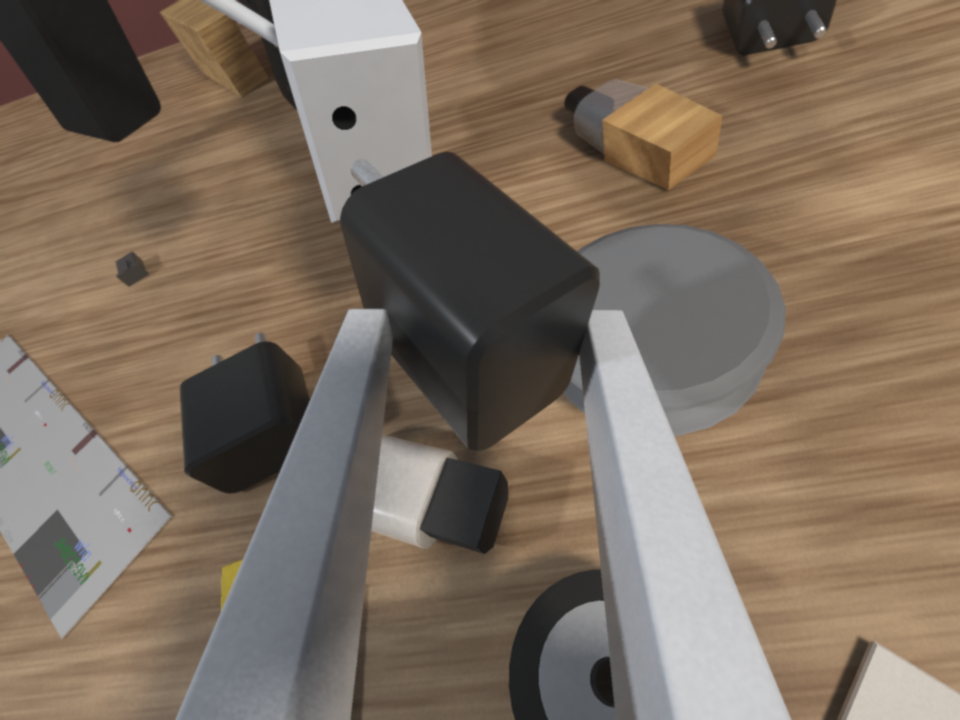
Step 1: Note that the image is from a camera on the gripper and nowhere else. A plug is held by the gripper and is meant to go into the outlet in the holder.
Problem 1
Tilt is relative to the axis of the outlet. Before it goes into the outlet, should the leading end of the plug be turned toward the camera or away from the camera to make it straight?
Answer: away

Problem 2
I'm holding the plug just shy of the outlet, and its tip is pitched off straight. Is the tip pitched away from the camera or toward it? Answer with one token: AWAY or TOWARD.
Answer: TOWARD

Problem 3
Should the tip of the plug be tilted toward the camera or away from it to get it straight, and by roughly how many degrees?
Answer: Away from the camera, 3°

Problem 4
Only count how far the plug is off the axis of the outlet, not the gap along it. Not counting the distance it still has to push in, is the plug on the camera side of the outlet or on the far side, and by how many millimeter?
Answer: On the far side, 2.3 mm.

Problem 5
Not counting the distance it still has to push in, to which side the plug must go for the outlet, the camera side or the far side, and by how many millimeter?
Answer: To the camera side, 2.3 mm.

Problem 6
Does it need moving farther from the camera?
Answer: No.

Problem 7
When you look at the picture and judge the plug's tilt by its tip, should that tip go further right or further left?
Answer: The tip should go further right.

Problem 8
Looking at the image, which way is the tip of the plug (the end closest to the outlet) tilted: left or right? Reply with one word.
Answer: left
